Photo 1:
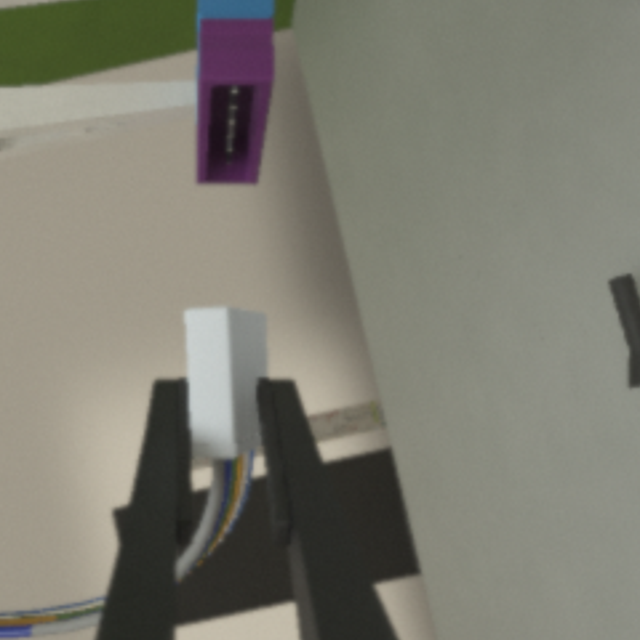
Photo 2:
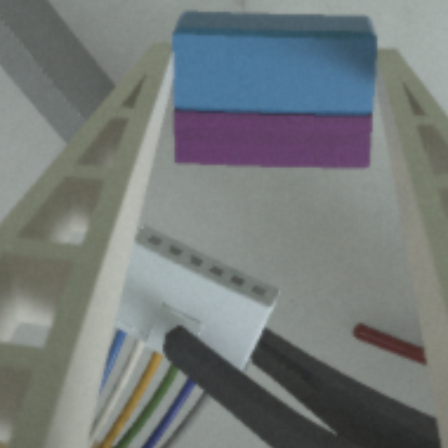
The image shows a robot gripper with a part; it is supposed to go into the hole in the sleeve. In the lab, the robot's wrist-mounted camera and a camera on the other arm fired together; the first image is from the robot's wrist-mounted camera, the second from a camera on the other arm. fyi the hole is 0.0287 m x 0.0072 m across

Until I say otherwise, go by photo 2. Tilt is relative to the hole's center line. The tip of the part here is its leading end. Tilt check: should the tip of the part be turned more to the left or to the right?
left

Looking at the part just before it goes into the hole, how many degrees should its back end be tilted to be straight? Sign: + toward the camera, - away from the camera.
+4°

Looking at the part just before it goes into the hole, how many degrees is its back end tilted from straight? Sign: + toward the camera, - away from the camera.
-4°

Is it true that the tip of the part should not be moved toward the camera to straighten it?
Yes

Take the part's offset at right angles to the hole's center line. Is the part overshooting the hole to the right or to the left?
left

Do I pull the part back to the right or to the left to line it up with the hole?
right

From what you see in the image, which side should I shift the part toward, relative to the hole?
The right
